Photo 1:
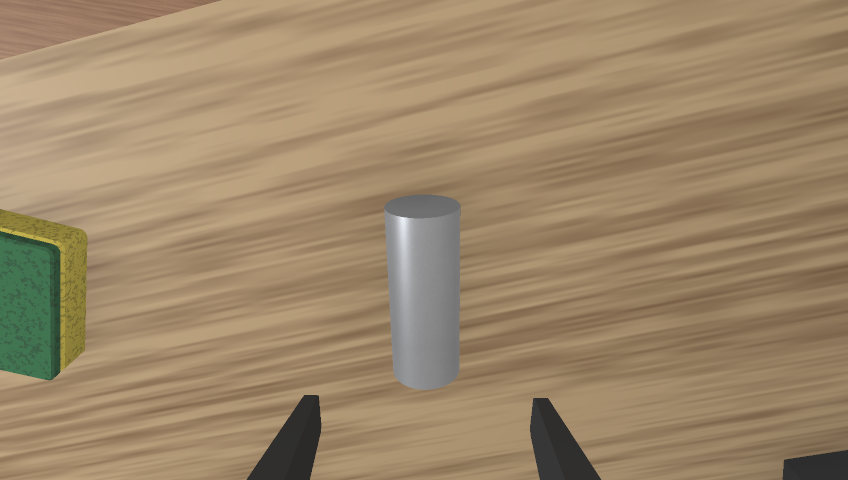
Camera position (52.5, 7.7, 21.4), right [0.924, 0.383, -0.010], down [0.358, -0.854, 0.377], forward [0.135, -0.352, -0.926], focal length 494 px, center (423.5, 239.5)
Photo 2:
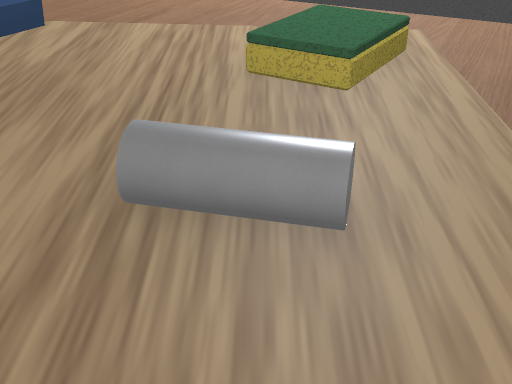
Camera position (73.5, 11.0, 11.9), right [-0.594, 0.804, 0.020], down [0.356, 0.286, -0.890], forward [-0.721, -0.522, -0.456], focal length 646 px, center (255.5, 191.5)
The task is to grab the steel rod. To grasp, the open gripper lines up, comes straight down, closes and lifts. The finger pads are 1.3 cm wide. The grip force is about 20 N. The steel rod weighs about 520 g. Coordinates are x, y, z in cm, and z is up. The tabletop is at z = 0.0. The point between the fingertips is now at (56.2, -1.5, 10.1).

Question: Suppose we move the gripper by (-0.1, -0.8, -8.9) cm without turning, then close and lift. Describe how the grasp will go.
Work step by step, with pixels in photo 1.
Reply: Open fingertips: (351, 288) and (483, 290)
Their height above the table: 1.2 cm
Way in: clear.
The fingers overlap it by 2.0 cm from their tips.
Width at the pads: 3.1 cm
Once gripped, the pads press on it head-on.
Weight: about 520 g
Center of mass: (424, 292), 0.1 cm horizontally from the middle of where it's gripped
The pads can hold that.
Answer: It's held firmly, and lifts cleanly.
